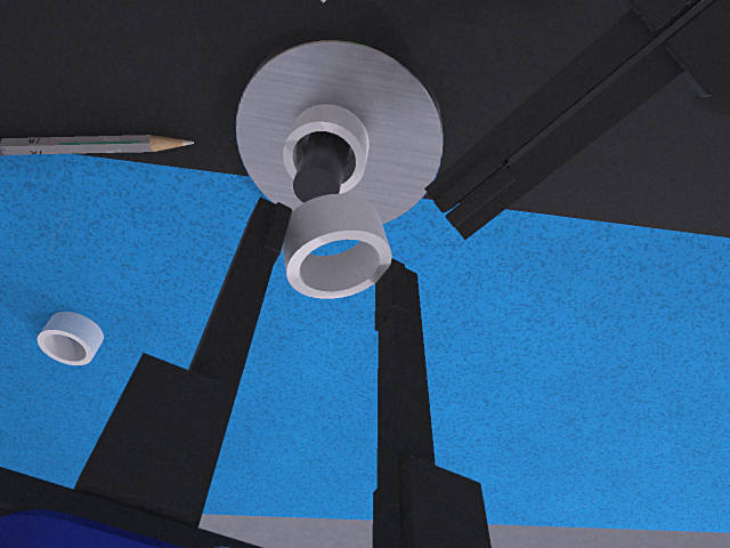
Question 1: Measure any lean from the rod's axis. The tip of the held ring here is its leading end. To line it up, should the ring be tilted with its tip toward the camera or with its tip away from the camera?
Tilt it 6° with its tip away from the camera.

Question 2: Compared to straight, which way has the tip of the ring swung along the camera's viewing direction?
Toward the camera

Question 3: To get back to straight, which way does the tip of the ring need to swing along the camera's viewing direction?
Away from the camera

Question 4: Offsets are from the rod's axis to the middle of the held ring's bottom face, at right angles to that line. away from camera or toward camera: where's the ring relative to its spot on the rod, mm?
toward camera, 6.3 mm

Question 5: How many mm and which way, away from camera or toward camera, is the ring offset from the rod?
6.3 mm toward the camera.

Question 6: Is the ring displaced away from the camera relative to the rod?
No

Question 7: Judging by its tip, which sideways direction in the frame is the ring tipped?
Left

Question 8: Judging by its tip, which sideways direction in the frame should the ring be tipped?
Right

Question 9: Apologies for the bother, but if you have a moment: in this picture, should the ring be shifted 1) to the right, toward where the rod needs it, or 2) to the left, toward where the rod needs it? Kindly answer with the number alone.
2

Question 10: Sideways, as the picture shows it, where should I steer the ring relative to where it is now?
Further left
